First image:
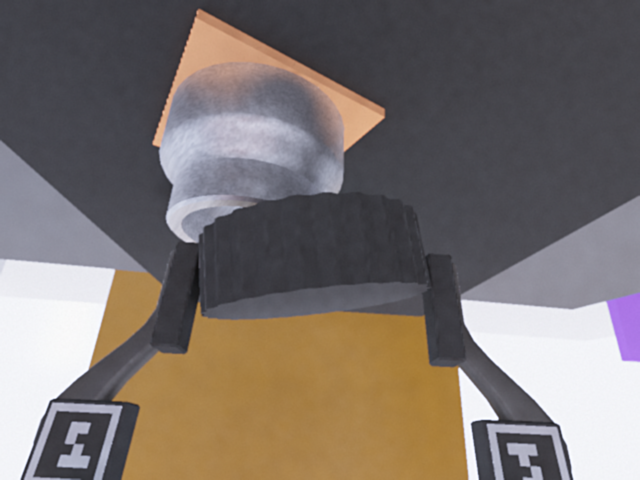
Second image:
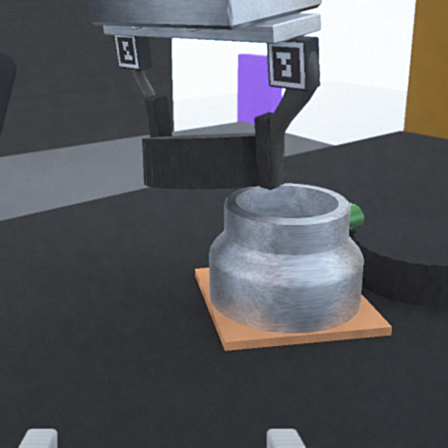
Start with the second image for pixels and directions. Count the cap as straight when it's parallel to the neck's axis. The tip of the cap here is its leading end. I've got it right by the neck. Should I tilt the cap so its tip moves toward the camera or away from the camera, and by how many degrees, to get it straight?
Tip away from the camera, 11°
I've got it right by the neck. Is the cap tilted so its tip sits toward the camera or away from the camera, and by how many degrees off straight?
Tip toward the camera, 11°
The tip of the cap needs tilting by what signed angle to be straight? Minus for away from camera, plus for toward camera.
-11°
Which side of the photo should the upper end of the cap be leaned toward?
The right.
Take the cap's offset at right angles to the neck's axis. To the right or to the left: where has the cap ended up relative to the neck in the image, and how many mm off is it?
To the left, 31 mm
